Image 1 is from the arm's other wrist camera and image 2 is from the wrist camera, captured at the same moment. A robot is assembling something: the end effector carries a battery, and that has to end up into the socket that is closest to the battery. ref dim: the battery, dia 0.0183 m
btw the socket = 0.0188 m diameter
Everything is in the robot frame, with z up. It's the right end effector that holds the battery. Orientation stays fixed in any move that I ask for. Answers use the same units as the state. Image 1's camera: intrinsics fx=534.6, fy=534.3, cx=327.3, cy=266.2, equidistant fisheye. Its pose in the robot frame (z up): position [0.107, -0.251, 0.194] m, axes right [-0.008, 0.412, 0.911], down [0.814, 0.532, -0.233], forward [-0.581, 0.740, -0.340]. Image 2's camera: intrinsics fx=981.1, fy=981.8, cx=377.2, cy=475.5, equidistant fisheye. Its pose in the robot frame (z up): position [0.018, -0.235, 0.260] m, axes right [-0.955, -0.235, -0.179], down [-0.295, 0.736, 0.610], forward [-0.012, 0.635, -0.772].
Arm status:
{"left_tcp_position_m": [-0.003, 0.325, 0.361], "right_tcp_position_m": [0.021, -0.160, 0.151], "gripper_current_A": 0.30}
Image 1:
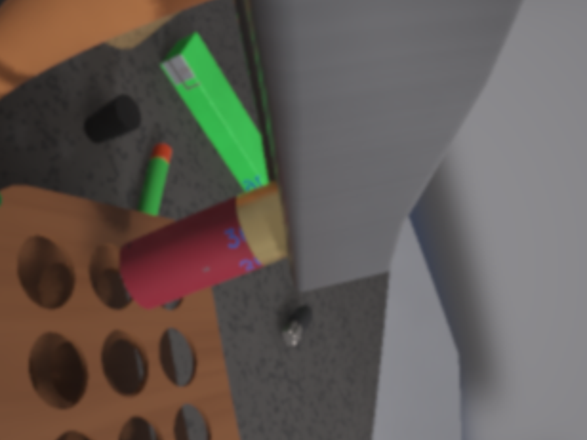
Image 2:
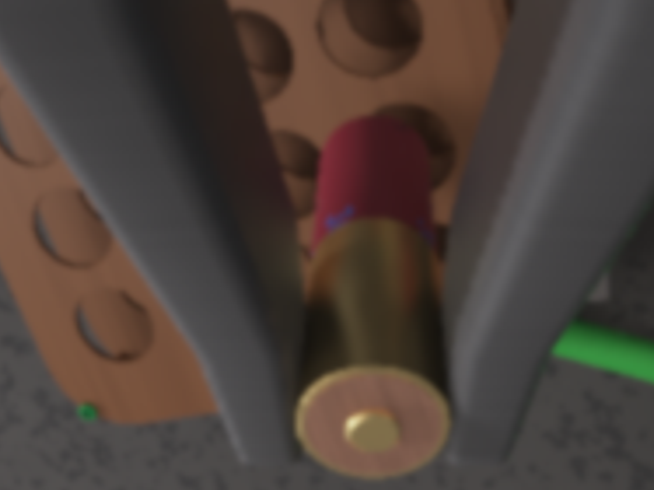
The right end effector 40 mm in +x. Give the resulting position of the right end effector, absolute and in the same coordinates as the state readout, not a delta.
[0.061, -0.160, 0.151]
